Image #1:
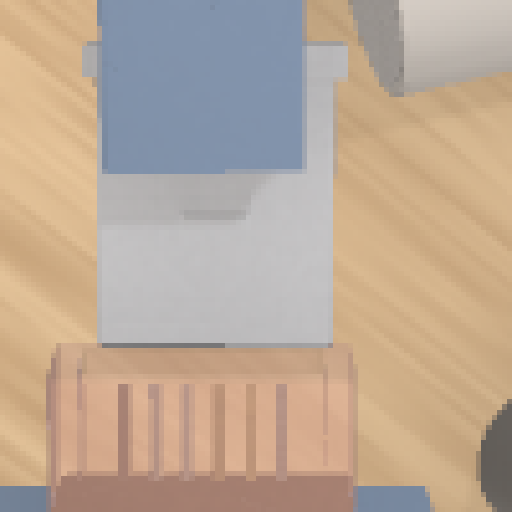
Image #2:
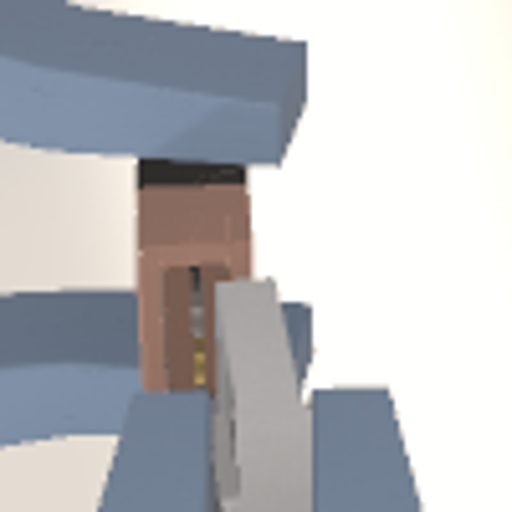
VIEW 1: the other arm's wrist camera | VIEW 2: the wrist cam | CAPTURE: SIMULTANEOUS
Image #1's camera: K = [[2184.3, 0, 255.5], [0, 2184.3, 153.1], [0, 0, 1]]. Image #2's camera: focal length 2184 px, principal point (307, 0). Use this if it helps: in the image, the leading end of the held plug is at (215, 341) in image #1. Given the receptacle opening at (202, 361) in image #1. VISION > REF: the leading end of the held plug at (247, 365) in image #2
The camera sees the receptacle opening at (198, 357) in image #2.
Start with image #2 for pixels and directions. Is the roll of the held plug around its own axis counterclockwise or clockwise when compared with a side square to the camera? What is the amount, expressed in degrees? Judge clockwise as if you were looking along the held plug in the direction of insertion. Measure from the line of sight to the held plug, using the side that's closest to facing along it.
7.1° clockwise
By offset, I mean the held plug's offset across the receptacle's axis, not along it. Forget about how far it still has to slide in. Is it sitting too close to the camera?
No
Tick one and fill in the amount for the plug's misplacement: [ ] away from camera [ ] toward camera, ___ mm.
Away from camera, 0.8 mm
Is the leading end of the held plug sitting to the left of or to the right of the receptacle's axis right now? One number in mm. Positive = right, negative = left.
3.5
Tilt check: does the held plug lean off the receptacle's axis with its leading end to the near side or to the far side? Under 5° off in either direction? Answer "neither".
neither
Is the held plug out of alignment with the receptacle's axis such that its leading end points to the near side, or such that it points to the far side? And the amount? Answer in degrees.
0.2° to the near side
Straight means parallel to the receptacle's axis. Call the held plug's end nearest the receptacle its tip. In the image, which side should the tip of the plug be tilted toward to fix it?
Right
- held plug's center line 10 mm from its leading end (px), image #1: (215, 188)
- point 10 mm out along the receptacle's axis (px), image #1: (202, 206)
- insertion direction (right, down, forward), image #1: [0.00, 0.98, 0.19]
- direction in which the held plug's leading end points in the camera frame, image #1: [0.00, 0.99, 0.13]
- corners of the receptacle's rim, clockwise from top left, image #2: (159, 266), (229, 263), (236, 443), (169, 447)
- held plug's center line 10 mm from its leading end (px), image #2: (262, 444)
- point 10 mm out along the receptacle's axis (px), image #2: (200, 436)
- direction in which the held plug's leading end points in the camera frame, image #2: [-0.13, -0.40, 0.91]
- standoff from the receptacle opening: 0.3 mm
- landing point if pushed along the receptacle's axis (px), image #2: (247, 363)
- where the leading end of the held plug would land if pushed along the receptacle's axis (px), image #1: (215, 345)
